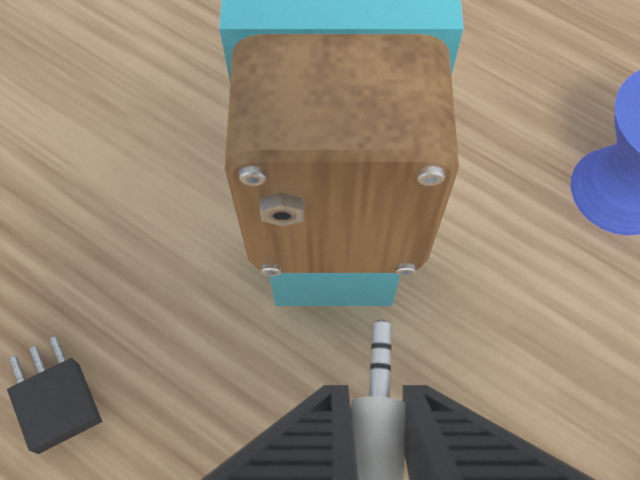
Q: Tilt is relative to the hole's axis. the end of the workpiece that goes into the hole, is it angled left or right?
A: right

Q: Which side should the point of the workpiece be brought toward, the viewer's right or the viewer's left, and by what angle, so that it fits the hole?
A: The viewer's left, 4°

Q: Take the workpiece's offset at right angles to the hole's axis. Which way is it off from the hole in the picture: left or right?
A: Right

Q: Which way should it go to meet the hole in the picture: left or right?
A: Left

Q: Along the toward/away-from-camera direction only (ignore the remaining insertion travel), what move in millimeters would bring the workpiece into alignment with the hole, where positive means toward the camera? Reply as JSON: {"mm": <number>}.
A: {"mm": -9}

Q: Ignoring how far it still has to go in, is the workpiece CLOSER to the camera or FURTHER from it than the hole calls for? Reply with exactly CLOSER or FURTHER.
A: CLOSER

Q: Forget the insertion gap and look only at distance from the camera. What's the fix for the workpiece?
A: Move it away from the camera.
